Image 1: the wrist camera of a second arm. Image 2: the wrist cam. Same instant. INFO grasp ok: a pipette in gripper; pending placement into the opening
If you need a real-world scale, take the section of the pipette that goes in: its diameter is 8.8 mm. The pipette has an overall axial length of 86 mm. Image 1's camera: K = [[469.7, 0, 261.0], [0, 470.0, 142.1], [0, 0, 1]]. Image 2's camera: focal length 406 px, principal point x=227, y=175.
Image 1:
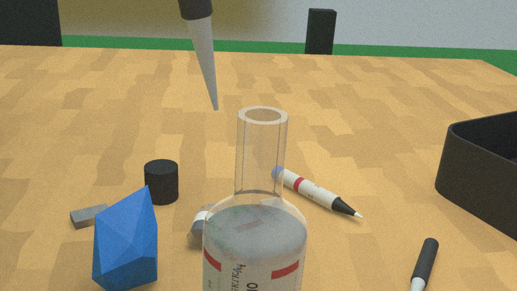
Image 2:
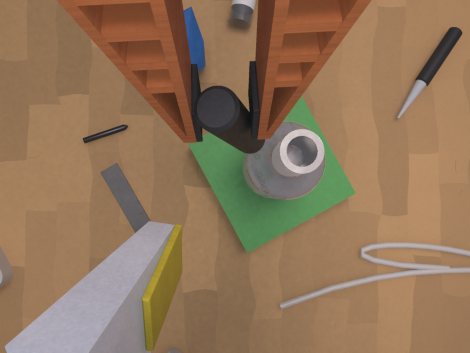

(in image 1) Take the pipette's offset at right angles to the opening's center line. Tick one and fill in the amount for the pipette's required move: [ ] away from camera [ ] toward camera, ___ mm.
Away from camera, 1 mm
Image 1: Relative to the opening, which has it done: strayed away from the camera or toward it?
toward
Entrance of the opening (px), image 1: x=263, y=114
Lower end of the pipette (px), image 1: x=216, y=109
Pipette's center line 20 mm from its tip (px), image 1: x=205, y=57
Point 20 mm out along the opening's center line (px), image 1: x=266, y=62
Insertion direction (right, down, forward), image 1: [-0.06, 0.91, 0.41]
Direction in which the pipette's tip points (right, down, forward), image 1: [0.14, 0.89, 0.42]
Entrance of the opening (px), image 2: x=302, y=151
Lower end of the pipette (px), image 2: x=262, y=149
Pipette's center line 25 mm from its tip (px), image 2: x=253, y=141
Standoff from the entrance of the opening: 0.1 cm
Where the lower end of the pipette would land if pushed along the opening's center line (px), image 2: x=262, y=149
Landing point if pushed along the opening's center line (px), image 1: x=216, y=113
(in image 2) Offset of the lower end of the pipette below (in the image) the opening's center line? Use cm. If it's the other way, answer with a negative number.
-0.1
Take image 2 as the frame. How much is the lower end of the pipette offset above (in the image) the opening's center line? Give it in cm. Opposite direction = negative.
0.1
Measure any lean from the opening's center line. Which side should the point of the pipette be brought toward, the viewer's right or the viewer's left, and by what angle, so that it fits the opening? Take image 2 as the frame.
The viewer's left, 12°
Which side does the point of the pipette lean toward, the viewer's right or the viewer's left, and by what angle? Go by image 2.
The viewer's right, 12°
